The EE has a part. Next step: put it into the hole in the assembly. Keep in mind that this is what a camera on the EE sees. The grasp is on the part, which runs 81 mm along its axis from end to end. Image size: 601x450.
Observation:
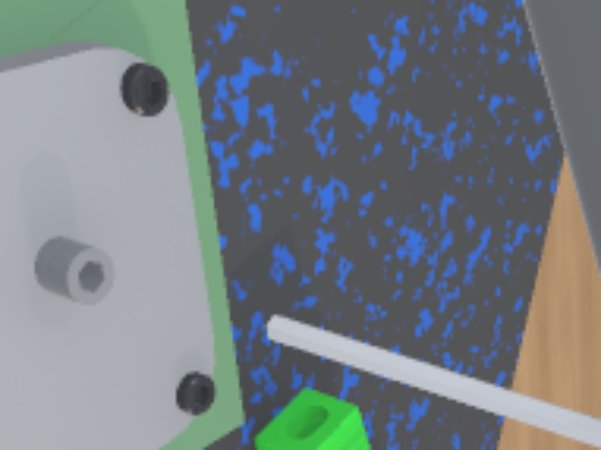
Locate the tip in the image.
(274, 327)
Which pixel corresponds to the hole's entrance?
(91, 276)
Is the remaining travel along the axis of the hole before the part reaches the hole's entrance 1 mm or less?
no
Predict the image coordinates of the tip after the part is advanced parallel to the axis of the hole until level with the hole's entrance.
(77, 257)
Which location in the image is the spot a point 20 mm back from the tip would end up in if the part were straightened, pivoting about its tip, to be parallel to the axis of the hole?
(432, 383)
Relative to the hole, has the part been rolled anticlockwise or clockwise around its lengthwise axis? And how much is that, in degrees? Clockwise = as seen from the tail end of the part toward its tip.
Can't tell exactly from this view: probably between 28 degrees clockwise and 7 degrees anticlockwise. A closer look or another angle would help.
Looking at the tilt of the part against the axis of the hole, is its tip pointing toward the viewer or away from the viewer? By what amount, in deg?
0 degrees
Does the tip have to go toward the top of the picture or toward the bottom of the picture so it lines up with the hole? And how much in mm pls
2 mm down
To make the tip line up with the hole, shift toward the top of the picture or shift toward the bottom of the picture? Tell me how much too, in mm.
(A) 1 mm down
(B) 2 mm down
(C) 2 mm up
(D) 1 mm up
B
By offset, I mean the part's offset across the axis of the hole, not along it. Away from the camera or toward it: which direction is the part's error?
Toward the camera.
